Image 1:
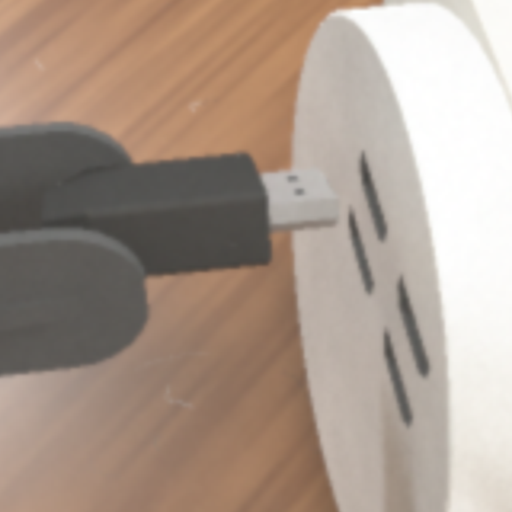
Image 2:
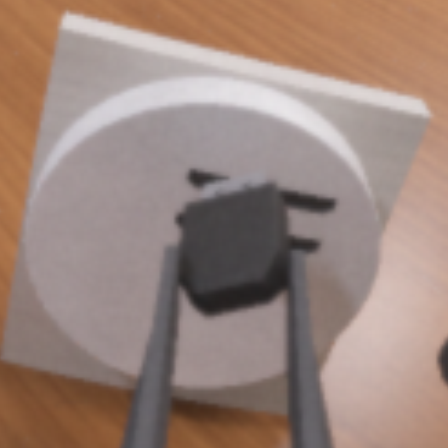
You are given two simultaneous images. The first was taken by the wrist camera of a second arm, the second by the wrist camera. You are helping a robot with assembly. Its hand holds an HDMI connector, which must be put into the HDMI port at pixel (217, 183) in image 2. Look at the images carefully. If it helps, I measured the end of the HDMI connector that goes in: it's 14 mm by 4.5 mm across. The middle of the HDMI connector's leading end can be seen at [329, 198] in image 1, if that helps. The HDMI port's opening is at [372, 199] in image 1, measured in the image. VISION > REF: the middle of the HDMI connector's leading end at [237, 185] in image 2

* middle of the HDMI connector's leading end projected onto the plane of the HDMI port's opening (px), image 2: [235, 168]
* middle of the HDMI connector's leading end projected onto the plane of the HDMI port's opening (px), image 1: [383, 192]

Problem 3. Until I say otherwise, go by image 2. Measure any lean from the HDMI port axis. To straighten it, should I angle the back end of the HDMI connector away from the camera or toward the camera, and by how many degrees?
Toward the camera, 2 degrees

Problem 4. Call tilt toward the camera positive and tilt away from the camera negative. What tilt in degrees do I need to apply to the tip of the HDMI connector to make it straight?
-2°
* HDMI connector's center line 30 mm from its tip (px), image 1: [101, 221]
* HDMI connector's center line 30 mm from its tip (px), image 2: [233, 273]

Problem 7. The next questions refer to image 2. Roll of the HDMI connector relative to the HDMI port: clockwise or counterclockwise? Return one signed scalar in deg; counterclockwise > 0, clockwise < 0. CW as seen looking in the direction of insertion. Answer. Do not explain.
34

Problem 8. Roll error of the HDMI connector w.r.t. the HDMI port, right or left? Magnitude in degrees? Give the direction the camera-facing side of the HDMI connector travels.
left, 34°

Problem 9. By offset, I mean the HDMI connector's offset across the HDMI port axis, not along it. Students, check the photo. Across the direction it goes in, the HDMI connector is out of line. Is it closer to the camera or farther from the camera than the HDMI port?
Closer

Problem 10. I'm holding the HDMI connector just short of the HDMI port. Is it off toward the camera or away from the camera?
It's off toward the camera.
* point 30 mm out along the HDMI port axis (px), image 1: [153, 222]
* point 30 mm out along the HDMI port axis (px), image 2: [220, 262]

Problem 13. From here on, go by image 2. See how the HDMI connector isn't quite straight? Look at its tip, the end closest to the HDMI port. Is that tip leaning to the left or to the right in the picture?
Right

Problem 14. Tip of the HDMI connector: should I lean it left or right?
Left.
